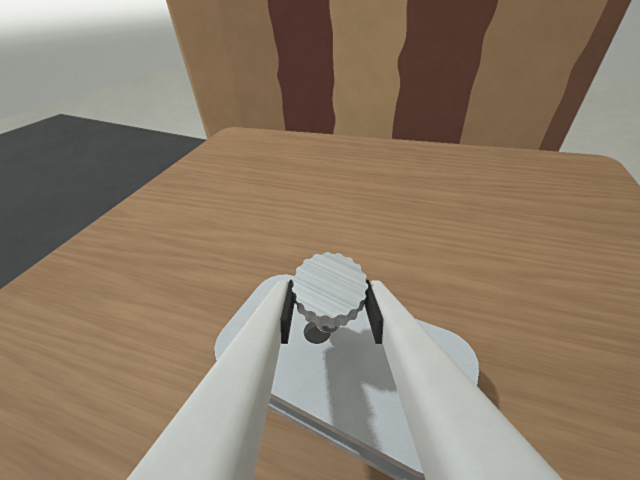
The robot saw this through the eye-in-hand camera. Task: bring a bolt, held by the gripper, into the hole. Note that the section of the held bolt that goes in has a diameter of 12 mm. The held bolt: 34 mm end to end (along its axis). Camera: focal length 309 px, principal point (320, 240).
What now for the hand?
Tilt the bolt's top 2 degrees left and 10 degrees away from the camera, pivoting on its tip. Shift the bolt 0.0055 m left and 0.0016 m away from the camera. Then push it straight in.
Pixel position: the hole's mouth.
(317, 331)
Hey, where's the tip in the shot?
(328, 321)
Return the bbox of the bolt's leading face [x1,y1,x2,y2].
[315, 310, 340, 333]
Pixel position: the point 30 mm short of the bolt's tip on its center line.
(329, 287)
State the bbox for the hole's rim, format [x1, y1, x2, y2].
[303, 319, 331, 343]
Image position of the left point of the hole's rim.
(303, 332)
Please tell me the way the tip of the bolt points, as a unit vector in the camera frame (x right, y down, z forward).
[0.00, 0.64, 0.77]
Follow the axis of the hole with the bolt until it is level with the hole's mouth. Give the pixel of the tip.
(328, 333)
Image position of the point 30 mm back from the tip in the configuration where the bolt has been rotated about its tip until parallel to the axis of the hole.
(325, 277)
